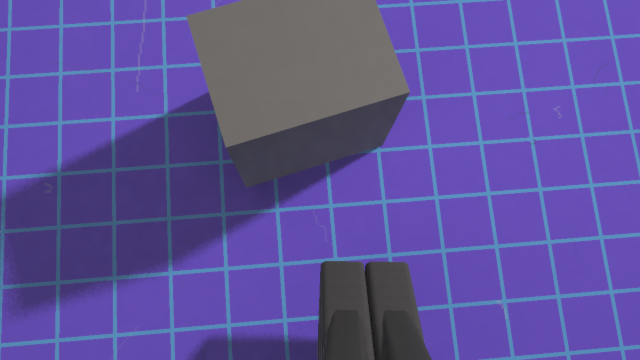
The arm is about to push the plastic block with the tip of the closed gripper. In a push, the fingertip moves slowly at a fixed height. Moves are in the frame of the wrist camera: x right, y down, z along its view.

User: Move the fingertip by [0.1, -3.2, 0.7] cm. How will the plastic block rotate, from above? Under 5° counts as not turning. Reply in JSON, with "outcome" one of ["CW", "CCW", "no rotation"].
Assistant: {"outcome": "CCW"}
